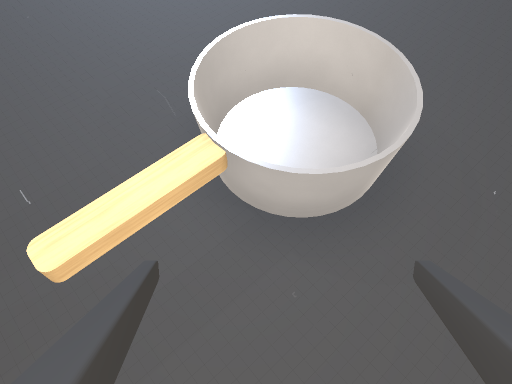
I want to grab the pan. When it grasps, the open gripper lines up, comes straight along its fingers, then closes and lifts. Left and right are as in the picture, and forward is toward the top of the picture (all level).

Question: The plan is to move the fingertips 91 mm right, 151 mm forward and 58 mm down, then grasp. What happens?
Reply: It swings in the fingers, since they grip too far from its center of mass.

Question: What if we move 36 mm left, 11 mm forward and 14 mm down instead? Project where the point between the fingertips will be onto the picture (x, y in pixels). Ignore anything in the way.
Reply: (188, 254)

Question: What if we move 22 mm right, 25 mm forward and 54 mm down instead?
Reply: (321, 262)
